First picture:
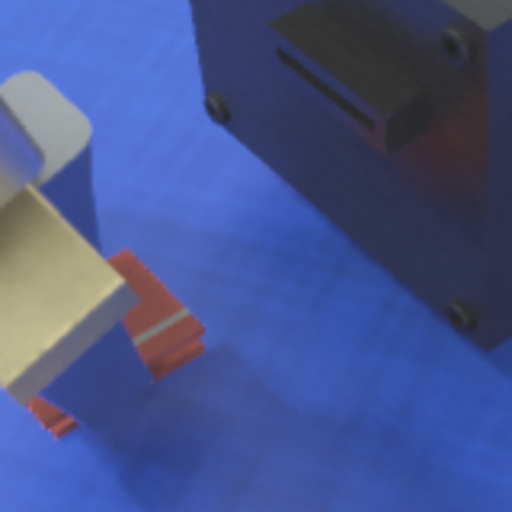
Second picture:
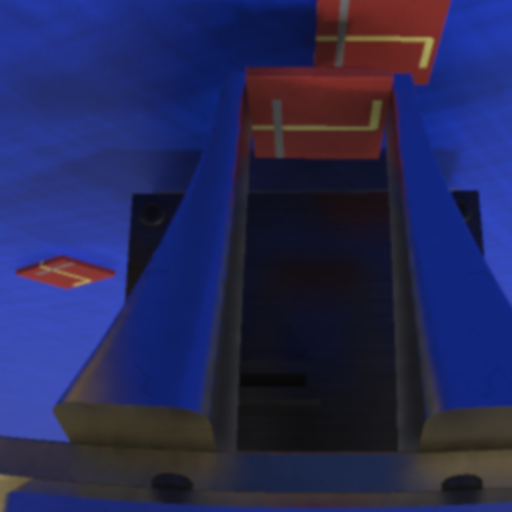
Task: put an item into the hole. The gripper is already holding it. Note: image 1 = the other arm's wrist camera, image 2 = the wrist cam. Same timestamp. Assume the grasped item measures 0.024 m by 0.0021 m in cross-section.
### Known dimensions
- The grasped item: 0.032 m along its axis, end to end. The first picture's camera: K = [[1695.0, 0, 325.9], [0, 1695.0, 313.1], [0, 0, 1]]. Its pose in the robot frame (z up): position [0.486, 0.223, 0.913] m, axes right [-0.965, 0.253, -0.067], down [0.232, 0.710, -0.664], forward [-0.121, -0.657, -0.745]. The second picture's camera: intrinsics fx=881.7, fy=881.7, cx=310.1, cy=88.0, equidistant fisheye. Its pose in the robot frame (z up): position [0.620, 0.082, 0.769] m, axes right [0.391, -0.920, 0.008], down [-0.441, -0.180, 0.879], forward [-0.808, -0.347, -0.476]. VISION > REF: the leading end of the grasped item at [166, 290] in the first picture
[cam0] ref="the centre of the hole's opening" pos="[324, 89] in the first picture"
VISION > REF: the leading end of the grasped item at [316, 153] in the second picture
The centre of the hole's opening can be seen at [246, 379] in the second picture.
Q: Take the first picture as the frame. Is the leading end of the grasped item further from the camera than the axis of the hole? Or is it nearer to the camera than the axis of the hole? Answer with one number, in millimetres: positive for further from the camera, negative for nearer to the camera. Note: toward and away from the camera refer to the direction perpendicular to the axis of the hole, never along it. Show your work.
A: Leading end at [166, 290], hole at [324, 89]
Gap along the axis ≈ 26.7 mm
Pushed straight in, it lands at [287, 217]
Its miss has a component of 95.5 px further from the camera
Scale that way ≈ 2.41 px/mm
Offset = 95.5 / 2.41 = 39.6 mm
So: 39.6
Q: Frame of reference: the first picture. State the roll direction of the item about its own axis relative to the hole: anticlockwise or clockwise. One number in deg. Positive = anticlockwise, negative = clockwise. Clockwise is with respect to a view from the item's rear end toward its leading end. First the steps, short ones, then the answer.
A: Across its leading end, its midline runs from [128, 251] to [205, 330]
Matched to the hole, that would run from [128, 252] to [205, 329]
So it's rolled about 1° clockwise
So: -1
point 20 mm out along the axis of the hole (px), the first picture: [221, 147]
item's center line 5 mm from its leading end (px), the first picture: [142, 304]
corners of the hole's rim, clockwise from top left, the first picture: [276, 45], [373, 121], [374, 135], [278, 58]
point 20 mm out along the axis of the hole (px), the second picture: [238, 362]
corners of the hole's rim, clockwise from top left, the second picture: [187, 372], [306, 373], [306, 386], [187, 385]
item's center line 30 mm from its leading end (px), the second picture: [319, 78]
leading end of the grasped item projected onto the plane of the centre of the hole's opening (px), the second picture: [317, 202]
